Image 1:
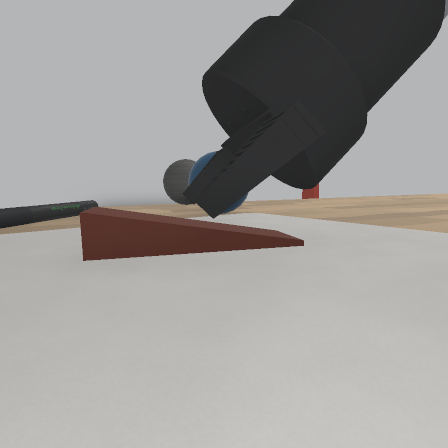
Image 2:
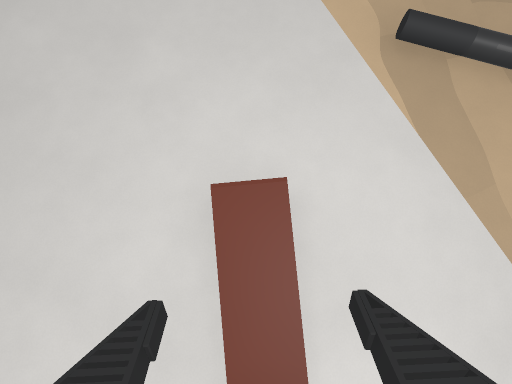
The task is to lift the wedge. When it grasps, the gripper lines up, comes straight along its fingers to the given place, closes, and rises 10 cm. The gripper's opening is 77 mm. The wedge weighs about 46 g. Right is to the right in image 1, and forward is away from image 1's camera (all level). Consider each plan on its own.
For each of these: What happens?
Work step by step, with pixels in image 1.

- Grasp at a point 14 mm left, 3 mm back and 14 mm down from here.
Open fingertips: (167, 221) and (169, 243)
Their height above the table: 10 mm
Way in: clear.
The fingers overlap it by 11 mm from their tips.
Width at the pads: 36 mm
Once gripped, the pads press on it head-on.
Weight: about 46 g
Center of mass: (171, 233)
The pads can hold that.
Answer: It's held firmly, and lifts cleanly.

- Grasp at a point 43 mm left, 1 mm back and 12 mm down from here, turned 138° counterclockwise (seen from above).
Open fingertips: (44, 236) and (164, 218)
Their height above the table: 12 mm
Way in: clear.
The fingers overlap it by 18 mm from their tips.
They meet a corner or a slope.
That's too steep for friction to hold.
Answer: It slips out as the fingers close.
